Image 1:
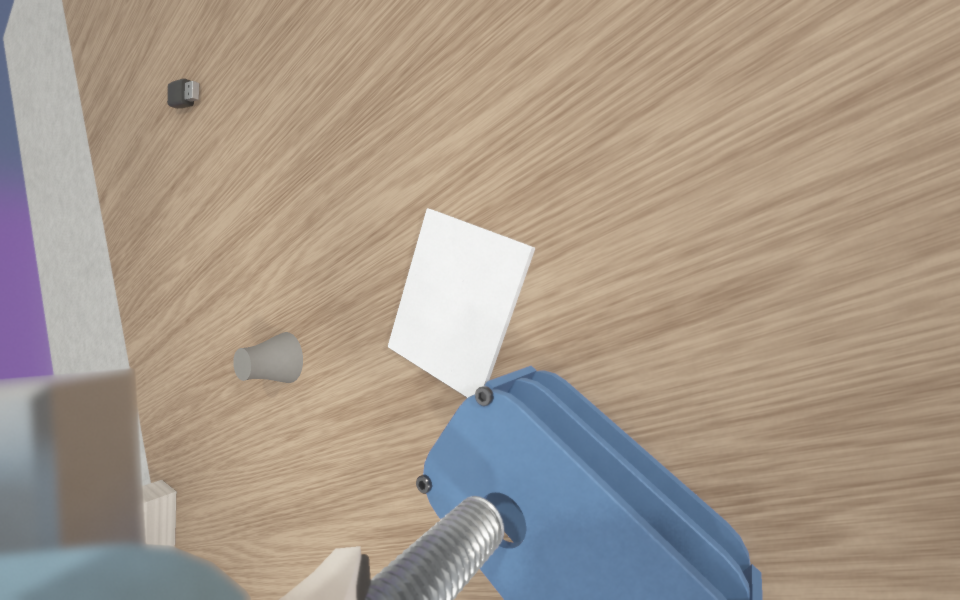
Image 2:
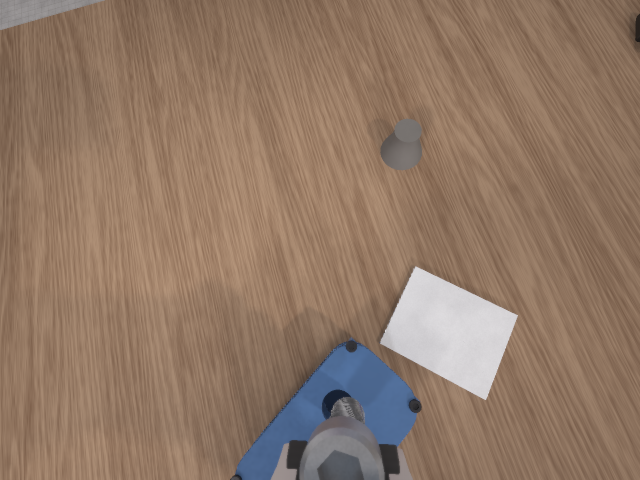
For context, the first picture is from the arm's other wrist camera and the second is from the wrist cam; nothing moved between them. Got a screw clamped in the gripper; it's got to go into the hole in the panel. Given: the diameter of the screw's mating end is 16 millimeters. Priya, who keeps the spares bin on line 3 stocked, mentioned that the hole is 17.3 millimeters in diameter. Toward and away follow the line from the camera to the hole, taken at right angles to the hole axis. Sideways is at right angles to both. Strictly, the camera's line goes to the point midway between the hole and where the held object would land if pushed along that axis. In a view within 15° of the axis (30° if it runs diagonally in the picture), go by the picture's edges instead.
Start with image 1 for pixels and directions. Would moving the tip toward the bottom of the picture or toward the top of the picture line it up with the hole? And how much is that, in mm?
3.5 mm down
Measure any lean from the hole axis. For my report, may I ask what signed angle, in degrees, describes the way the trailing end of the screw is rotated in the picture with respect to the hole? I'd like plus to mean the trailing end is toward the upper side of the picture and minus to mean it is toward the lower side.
-3°
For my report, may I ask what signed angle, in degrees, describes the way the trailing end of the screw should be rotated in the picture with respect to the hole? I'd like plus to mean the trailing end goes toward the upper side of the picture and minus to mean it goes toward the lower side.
+3°
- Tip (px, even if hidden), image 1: (481, 521)
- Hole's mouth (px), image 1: (501, 520)
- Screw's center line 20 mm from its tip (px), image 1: (440, 562)
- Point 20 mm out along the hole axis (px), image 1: (465, 554)
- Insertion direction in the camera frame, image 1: [0.54, -0.03, 0.84]
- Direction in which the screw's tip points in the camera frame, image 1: [0.52, -0.07, 0.85]
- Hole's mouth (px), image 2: (338, 407)
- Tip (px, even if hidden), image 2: (347, 413)
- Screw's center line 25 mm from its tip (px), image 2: (346, 430)
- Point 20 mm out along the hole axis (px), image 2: (337, 417)
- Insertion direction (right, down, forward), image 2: [0.07, 0.26, 0.96]
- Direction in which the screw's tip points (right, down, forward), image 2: [0.11, 0.24, 0.96]
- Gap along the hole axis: 11.3 mm
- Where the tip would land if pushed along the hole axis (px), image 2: (347, 408)
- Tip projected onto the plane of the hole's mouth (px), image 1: (500, 504)
